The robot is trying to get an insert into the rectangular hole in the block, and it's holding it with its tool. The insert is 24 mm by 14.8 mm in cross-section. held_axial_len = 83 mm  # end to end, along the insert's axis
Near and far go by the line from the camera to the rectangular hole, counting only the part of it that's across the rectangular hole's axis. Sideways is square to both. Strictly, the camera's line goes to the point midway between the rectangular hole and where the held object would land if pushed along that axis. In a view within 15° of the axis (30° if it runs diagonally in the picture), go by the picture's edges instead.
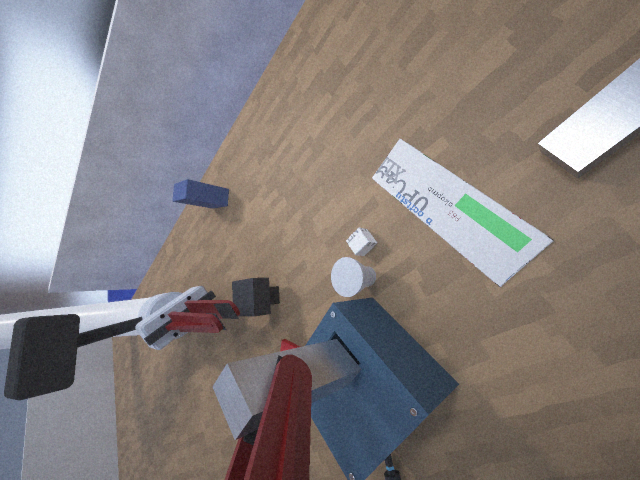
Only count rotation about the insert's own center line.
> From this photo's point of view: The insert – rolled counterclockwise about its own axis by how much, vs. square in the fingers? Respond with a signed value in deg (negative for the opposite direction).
3

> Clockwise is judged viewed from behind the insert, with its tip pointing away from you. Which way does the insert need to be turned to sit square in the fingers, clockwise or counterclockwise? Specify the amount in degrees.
3 degrees clockwise
